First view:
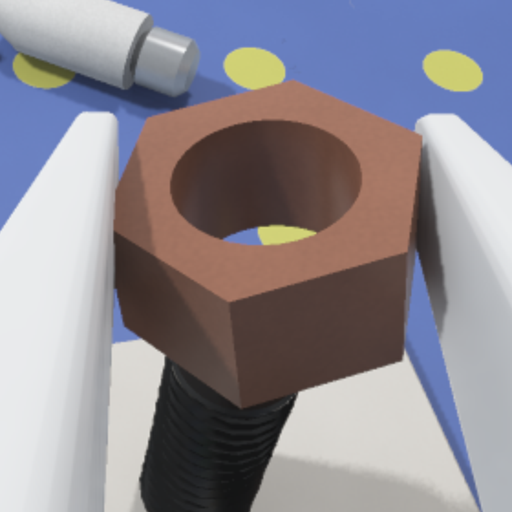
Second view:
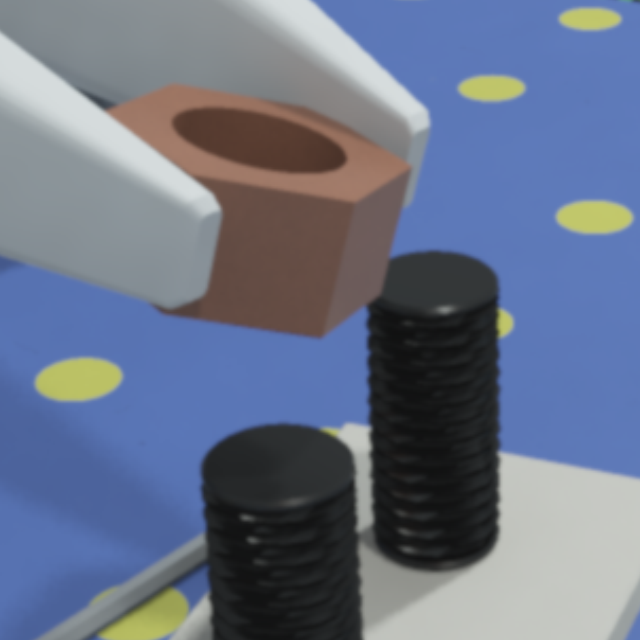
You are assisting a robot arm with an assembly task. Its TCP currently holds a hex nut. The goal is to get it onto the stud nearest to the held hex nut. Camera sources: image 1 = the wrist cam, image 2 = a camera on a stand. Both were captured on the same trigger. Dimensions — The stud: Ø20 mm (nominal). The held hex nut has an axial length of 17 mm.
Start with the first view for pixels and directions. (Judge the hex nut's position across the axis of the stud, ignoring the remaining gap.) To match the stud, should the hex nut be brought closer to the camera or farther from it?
Farther

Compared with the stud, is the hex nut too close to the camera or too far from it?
Too close

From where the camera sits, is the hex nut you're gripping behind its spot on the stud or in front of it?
In front

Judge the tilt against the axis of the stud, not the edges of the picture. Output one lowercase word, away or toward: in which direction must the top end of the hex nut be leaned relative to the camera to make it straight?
toward

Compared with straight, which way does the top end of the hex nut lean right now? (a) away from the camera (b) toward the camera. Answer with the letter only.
a

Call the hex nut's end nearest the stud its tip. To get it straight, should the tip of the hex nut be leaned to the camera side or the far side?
Lean it 4° to the far side.

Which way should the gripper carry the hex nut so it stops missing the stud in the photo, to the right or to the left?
It should carry it to the left.

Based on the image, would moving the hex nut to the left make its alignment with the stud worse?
No

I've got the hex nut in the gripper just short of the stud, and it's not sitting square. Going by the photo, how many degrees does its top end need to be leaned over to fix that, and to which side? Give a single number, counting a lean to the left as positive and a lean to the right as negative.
-15°
